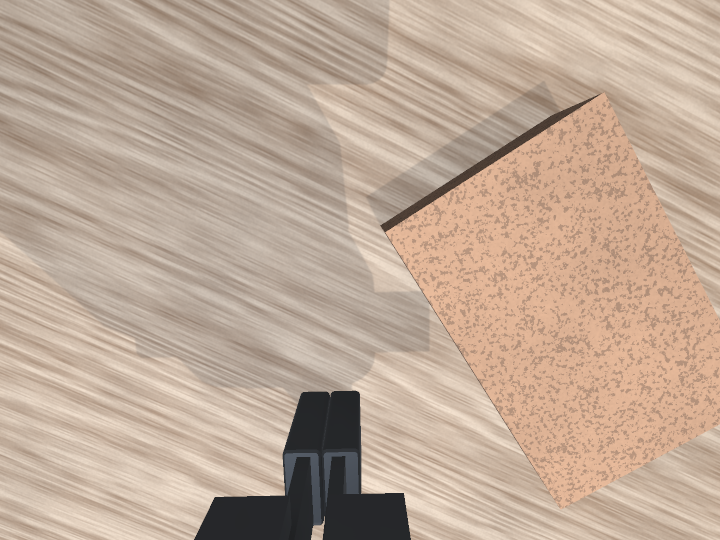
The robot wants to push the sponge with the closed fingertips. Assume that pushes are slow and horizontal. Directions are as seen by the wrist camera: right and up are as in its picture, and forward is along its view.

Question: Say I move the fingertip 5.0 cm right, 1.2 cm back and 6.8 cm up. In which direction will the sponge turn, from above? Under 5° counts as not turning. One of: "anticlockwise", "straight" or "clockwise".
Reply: clockwise

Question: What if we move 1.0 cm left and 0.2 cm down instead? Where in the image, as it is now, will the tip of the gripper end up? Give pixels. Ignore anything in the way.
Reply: (296, 427)

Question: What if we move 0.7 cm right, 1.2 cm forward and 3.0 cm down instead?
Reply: (355, 500)

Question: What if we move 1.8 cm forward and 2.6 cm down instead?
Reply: (335, 476)
